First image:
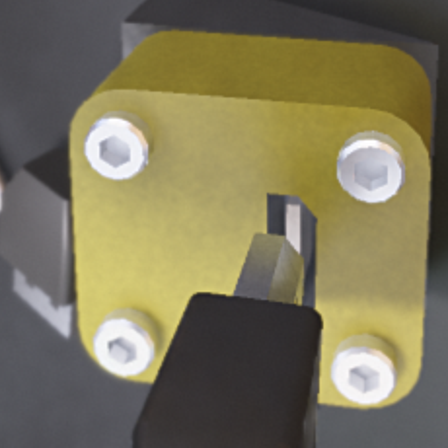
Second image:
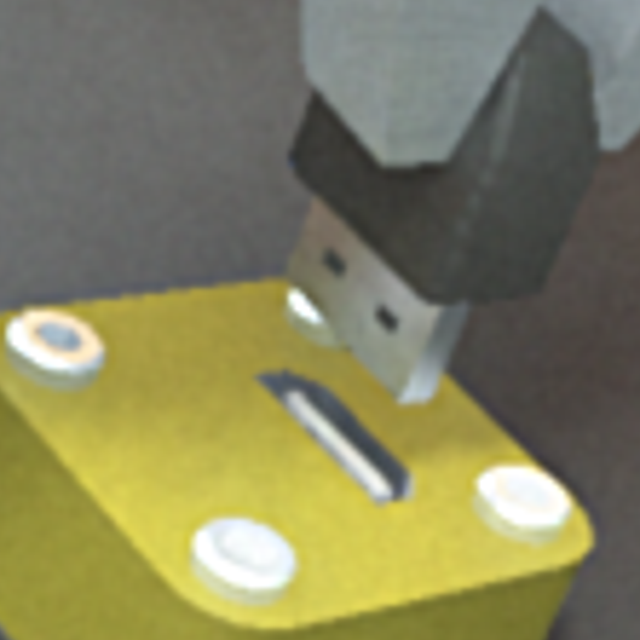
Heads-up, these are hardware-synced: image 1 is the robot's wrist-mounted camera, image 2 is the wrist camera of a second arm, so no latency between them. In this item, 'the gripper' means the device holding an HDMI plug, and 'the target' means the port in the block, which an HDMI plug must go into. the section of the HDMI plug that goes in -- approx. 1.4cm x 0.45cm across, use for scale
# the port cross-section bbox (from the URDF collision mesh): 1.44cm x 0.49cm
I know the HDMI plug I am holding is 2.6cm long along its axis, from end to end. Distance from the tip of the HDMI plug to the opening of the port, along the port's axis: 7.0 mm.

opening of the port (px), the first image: (291, 261)
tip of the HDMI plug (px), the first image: (277, 302)
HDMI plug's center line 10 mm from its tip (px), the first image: (250, 401)
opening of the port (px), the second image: (341, 433)
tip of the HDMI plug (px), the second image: (364, 339)
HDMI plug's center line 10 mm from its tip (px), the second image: (415, 217)
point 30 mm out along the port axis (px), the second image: (496, 62)
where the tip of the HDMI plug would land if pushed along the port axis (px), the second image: (330, 421)
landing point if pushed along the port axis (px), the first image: (292, 248)

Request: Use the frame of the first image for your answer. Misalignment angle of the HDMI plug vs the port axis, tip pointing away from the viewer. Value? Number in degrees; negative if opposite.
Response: 0

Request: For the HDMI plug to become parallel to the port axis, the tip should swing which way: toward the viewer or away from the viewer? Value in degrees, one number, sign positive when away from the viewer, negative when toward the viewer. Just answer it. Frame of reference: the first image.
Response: 0

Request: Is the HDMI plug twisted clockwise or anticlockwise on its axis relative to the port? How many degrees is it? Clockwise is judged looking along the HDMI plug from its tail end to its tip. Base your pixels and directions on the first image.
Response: clockwise, 2°

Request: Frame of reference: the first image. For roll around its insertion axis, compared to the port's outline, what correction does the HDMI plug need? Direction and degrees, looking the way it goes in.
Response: Counterclockwise 2°

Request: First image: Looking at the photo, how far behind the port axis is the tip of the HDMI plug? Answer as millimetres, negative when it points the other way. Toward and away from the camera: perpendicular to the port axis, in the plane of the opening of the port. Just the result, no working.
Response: -1
